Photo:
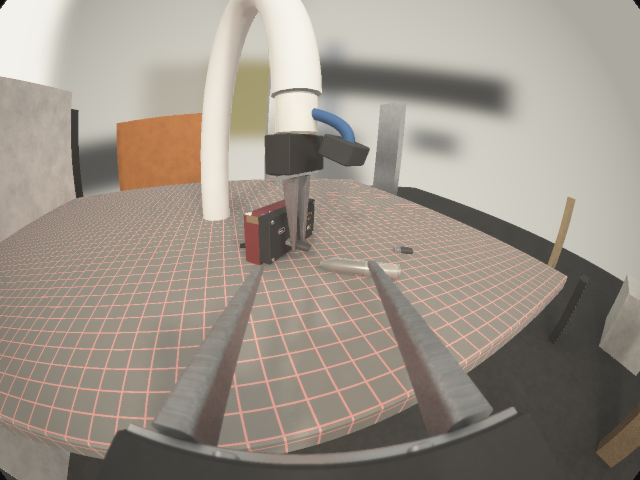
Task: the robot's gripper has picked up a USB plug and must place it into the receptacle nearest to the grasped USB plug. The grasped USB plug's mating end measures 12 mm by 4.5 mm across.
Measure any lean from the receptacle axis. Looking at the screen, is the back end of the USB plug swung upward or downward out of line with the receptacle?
downward
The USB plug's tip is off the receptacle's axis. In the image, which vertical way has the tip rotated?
Up
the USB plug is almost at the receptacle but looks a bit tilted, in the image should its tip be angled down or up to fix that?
its tip should be angled down.
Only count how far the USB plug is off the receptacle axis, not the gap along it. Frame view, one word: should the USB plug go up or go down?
up
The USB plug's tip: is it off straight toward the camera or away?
Toward, by 12°.
